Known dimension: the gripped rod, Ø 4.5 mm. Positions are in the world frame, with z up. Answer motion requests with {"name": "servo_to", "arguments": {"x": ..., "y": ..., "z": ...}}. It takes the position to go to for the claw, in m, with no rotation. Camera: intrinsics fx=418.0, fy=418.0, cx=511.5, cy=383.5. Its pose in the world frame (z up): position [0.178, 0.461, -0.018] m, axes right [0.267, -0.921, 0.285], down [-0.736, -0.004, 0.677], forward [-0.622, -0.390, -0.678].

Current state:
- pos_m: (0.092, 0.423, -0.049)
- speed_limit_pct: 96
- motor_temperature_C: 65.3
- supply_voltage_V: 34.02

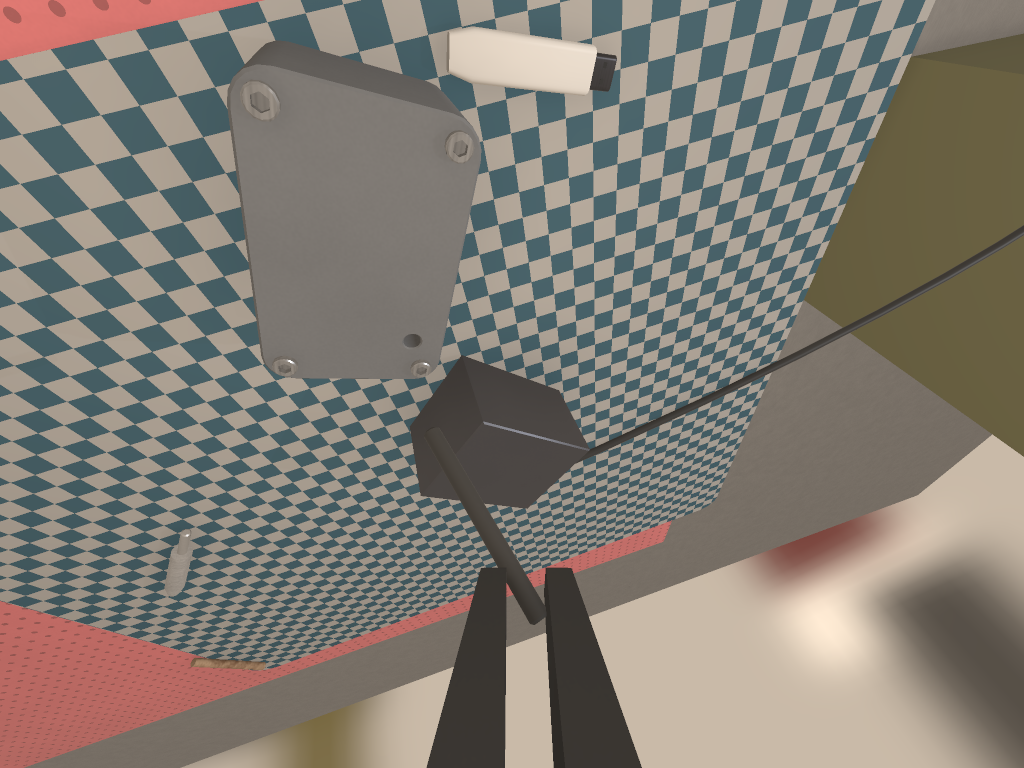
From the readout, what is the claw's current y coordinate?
0.423 m
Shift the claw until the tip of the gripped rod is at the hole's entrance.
{"name": "servo_to", "arguments": {"x": 0.101, "y": 0.426, "z": -0.075}}
